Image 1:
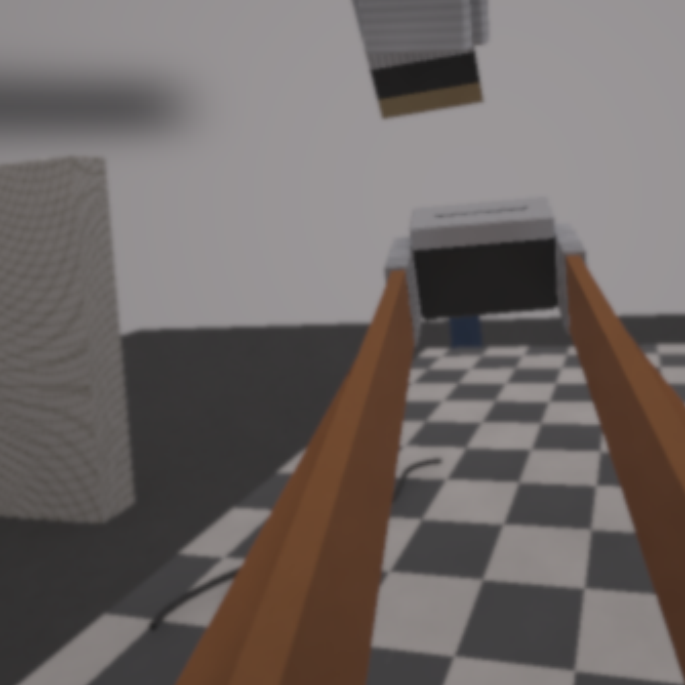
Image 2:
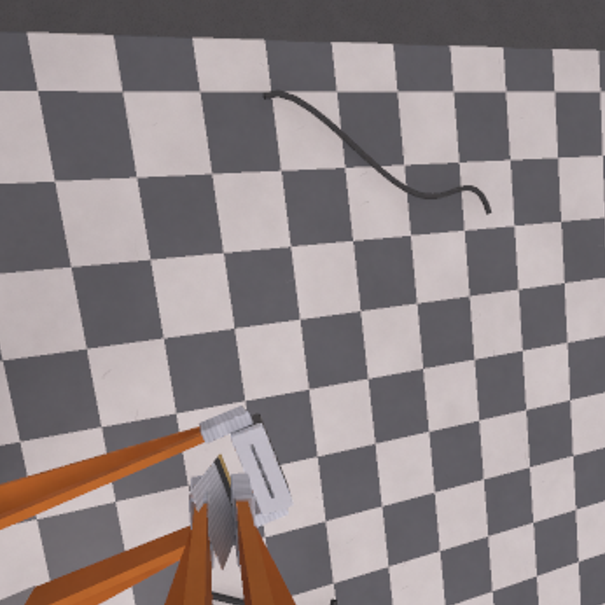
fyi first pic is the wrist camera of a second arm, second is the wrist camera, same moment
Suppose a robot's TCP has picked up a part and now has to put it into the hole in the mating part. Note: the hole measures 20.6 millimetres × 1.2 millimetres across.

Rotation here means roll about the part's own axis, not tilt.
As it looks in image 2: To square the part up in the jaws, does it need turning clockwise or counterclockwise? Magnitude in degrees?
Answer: clockwise, 18 degrees

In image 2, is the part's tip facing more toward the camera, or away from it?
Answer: away

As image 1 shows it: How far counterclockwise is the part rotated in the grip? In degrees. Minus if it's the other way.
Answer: 18
